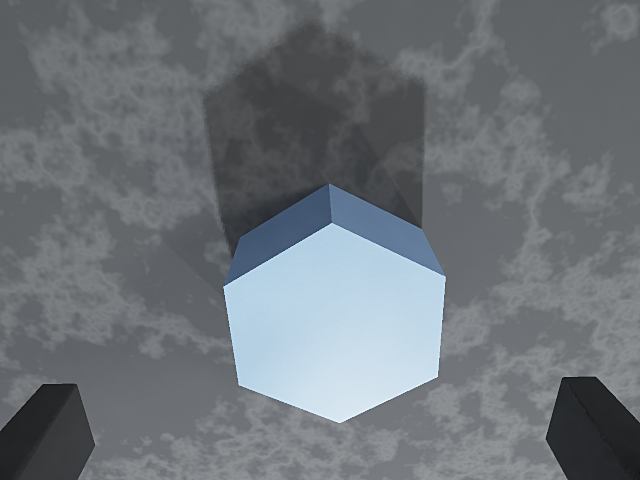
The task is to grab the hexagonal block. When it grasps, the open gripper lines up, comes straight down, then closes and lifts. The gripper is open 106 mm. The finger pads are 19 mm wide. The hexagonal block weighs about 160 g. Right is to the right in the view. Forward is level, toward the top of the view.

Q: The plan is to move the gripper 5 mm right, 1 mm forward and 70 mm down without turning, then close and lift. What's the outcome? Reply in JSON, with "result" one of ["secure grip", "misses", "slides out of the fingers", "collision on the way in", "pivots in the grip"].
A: {"result": "secure grip"}
